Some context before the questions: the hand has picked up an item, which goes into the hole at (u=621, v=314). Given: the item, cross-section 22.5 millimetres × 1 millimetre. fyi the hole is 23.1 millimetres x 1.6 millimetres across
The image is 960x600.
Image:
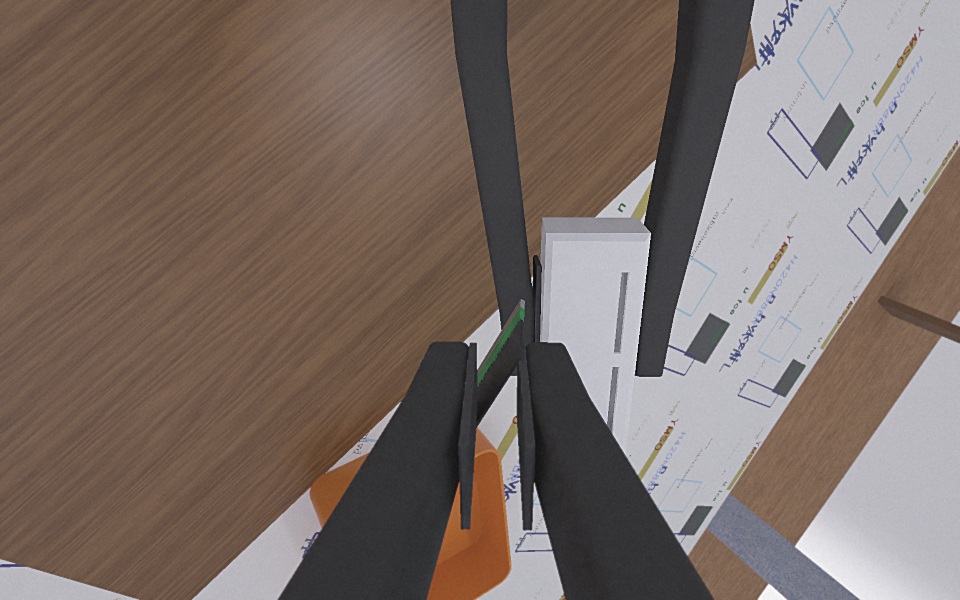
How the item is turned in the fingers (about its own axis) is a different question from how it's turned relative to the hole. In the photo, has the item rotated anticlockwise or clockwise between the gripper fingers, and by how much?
It has rotated 28° clockwise between the fingers.

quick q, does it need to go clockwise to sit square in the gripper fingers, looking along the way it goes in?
no

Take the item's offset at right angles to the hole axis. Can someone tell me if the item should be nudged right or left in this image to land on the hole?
It should be nudged right.

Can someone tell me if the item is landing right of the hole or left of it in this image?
It's landing left of it.

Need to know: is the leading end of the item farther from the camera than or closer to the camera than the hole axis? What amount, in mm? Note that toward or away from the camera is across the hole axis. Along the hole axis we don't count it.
Closer, 10.6 mm

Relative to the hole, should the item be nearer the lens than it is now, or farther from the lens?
Farther

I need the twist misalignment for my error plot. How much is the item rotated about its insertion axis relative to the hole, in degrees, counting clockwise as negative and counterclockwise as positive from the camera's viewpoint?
-28°

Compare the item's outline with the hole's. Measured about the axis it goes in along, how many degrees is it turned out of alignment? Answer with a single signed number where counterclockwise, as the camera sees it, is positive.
-28 degrees

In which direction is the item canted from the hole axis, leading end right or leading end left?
Right

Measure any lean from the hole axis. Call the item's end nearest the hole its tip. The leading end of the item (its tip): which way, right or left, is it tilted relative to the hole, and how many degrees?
Right, 3°

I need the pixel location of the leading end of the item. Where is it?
[498, 338]

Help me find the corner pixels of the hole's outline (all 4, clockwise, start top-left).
[621, 272], [628, 272], [620, 353], [614, 352]

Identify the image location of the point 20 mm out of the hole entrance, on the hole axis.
[638, 351]

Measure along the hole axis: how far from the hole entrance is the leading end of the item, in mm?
18.6 mm

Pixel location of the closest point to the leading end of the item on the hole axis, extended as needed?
[637, 348]

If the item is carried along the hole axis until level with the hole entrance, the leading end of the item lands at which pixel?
[498, 305]

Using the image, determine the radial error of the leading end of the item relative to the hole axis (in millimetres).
32.0 mm
